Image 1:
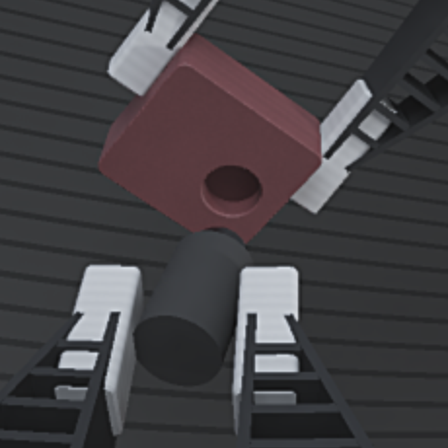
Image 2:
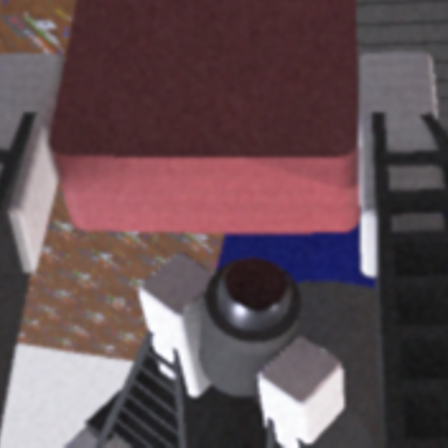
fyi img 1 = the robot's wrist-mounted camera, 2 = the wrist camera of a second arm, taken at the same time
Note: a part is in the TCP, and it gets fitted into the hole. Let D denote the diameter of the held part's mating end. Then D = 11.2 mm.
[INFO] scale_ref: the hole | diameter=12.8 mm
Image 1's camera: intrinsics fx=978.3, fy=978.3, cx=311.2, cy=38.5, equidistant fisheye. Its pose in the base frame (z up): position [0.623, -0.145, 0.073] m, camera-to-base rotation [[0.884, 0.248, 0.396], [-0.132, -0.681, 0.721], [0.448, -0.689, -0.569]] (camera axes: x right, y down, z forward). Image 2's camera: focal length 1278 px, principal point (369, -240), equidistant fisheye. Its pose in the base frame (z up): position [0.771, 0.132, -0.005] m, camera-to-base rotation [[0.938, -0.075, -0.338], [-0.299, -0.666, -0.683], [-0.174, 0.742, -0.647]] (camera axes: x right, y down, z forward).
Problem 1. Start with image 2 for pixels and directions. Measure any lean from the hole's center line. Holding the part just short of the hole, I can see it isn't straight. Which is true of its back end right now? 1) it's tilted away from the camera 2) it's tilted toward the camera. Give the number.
1
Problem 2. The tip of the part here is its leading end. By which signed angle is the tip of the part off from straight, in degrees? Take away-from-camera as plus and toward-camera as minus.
-7.4°
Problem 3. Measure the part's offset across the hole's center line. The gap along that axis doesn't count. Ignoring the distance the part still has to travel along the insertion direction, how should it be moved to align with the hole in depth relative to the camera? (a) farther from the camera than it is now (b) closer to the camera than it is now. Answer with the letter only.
a
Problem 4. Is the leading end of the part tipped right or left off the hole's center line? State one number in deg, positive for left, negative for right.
-7.9
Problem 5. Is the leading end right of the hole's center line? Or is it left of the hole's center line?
left
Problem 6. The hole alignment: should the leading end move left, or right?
right
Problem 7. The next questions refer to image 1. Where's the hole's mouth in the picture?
(231, 191)
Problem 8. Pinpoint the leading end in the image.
(221, 247)
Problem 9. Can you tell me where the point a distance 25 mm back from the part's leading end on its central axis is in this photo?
(184, 333)
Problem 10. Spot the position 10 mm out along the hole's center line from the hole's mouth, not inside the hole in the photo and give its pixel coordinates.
(228, 217)
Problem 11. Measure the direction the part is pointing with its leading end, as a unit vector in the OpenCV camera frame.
[0.17, -0.39, 0.90]
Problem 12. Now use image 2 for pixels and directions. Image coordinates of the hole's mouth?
(277, 121)
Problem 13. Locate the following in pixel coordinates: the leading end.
(255, 284)
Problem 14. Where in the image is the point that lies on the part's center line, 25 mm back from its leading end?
(244, 346)
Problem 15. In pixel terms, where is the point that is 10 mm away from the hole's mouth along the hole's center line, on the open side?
(281, 165)
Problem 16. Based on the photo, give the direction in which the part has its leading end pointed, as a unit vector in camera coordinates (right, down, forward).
[0.15, -0.75, -0.64]
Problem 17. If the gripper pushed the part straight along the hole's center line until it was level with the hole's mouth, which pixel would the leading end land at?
(239, 158)
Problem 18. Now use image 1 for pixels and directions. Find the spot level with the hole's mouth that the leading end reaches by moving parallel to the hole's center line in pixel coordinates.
(231, 158)
